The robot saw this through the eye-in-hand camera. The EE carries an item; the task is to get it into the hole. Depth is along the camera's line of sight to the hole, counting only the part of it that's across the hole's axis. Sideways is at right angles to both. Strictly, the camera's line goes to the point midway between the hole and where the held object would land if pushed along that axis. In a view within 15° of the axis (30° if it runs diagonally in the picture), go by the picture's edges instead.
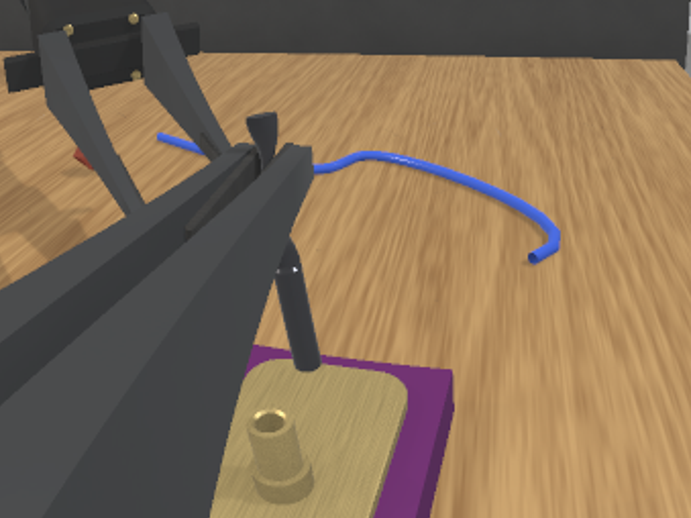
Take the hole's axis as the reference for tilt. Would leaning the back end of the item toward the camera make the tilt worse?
No

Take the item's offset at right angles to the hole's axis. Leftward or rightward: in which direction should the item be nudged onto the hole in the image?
Leftward

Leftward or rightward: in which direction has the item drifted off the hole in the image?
Rightward

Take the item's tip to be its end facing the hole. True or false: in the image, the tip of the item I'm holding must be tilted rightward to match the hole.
False
